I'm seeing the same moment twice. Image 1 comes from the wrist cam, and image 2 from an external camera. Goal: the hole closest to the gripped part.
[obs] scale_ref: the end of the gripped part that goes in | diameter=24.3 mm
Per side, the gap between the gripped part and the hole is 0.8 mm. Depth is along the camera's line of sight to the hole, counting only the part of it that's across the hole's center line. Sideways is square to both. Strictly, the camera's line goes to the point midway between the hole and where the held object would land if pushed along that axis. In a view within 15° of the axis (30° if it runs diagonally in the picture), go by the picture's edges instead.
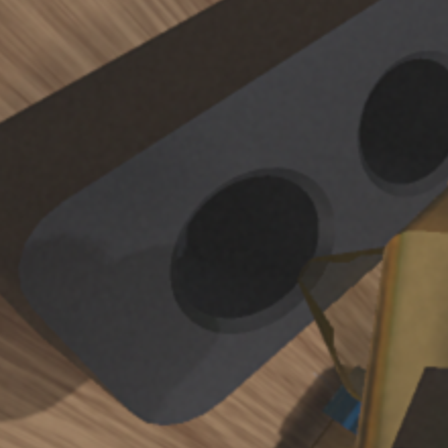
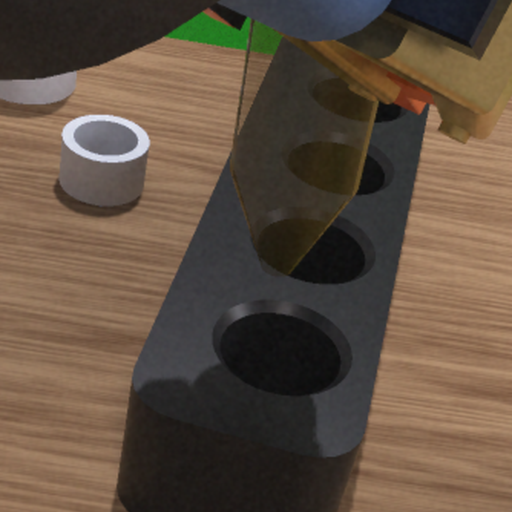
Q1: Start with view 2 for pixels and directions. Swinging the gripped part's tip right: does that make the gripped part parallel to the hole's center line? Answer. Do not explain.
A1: No
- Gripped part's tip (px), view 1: (316, 275)
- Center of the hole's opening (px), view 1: (259, 251)
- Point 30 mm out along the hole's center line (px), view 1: (373, 315)
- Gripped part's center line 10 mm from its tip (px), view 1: (357, 296)
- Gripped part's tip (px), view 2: (276, 267)
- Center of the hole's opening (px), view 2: (282, 345)
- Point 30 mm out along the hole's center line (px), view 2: (311, 230)
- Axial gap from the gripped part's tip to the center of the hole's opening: 20 mm
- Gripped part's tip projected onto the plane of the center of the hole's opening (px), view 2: (259, 342)
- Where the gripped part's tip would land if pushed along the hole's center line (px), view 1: (242, 234)
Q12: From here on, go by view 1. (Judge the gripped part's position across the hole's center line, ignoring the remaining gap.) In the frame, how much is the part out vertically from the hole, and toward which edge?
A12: 1 mm, toward the top edge
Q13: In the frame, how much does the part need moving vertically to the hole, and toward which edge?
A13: 1 mm, toward the bottom edge
